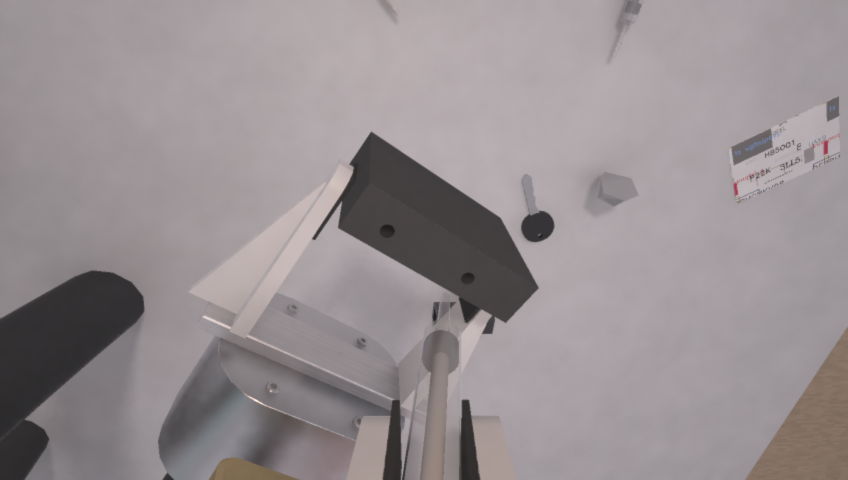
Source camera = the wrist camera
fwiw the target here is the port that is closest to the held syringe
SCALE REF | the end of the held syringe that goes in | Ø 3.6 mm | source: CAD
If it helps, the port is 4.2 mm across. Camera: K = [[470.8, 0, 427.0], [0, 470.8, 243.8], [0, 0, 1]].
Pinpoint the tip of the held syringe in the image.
[445, 296]
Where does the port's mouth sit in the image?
[467, 278]
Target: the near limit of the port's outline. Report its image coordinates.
[466, 272]
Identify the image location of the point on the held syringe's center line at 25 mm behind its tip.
[442, 341]
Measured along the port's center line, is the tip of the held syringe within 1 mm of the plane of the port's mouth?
yes
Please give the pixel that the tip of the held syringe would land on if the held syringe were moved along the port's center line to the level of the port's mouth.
[445, 296]
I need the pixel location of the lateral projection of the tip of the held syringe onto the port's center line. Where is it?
[468, 279]
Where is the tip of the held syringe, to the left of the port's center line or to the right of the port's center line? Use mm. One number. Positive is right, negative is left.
-7.9
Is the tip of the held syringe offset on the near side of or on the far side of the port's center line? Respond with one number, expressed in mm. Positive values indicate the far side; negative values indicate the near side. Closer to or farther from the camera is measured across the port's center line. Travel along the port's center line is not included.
4.1
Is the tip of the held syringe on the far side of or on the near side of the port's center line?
far side
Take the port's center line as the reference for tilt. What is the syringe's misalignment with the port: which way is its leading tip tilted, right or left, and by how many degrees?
Right, 7 degrees
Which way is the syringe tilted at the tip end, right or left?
Right
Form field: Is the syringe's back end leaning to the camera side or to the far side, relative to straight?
The back end leans 11° to the camera side.
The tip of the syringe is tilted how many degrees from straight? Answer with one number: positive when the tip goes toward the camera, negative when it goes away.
-11°
